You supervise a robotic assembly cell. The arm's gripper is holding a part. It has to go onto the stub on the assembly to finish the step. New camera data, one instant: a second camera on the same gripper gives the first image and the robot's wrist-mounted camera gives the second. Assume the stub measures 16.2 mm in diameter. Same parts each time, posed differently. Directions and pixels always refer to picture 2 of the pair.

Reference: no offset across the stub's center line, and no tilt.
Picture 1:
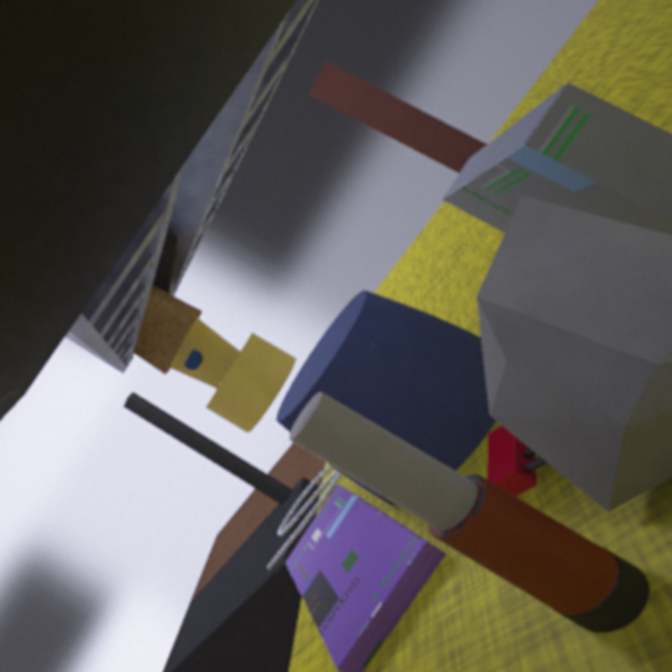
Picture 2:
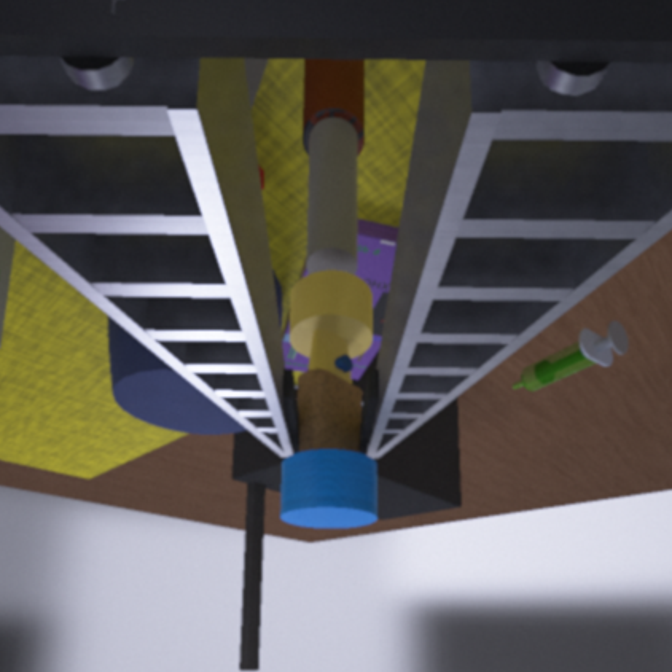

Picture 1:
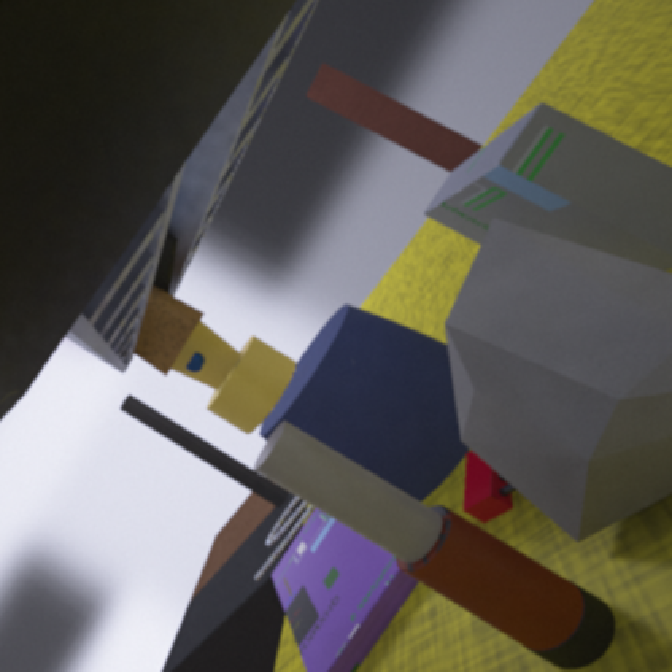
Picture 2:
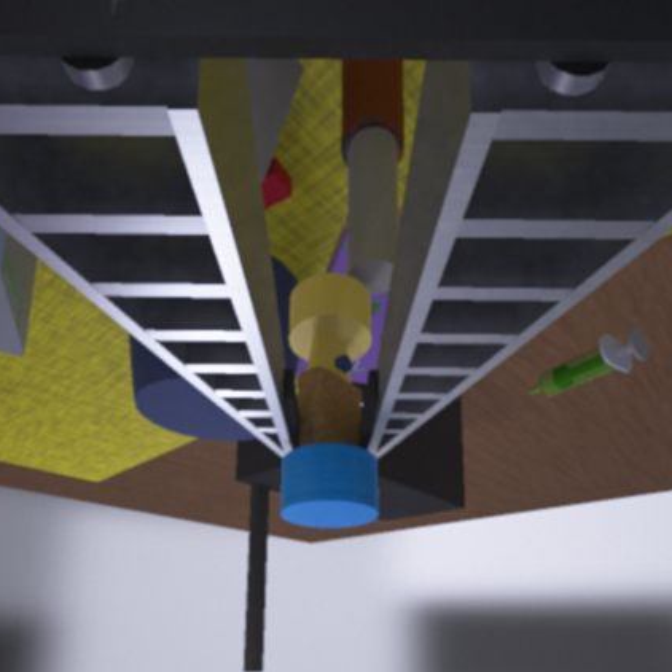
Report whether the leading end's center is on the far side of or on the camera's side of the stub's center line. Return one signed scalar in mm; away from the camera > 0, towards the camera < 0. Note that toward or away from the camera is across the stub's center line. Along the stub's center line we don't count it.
3.0
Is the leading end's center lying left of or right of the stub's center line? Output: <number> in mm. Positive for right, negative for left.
-13.4
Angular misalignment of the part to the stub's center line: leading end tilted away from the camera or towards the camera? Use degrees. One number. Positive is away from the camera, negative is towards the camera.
3
